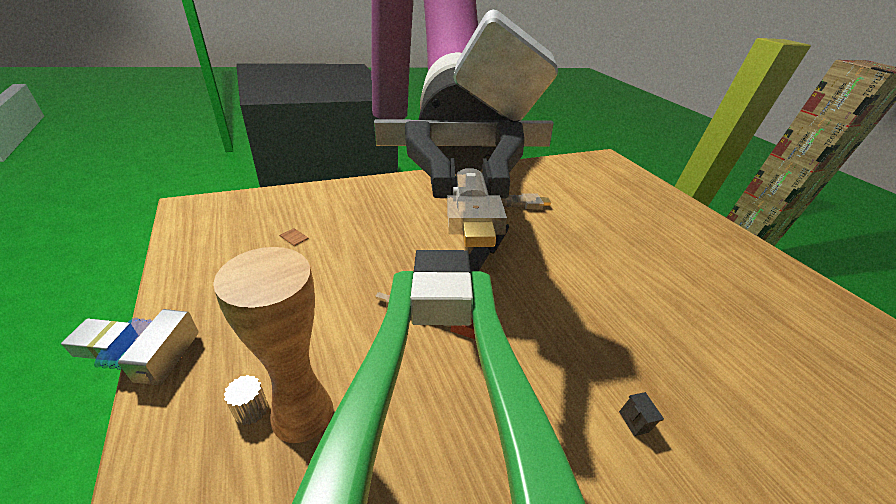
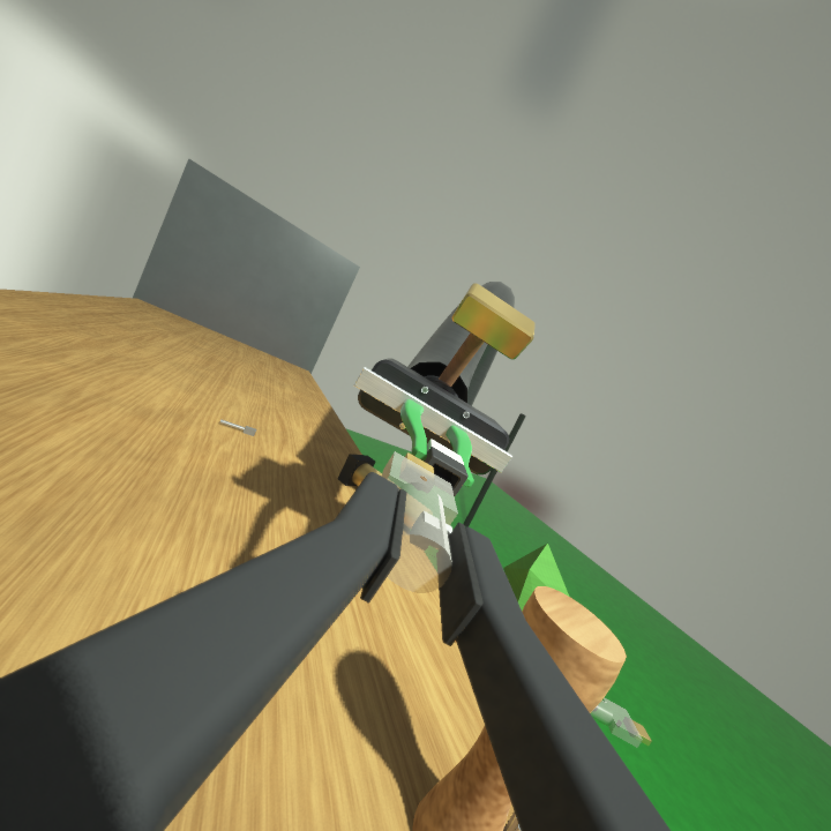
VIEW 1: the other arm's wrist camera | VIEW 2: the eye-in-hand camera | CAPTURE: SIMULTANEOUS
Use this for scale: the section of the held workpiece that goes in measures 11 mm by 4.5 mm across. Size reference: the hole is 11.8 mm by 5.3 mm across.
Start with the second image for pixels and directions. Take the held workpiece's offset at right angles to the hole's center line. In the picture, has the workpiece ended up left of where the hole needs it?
Yes
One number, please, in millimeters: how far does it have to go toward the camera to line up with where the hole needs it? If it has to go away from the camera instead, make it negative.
-9.5 mm
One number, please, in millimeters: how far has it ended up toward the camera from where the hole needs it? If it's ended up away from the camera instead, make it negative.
+9.5 mm
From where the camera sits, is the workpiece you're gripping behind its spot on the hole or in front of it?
In front
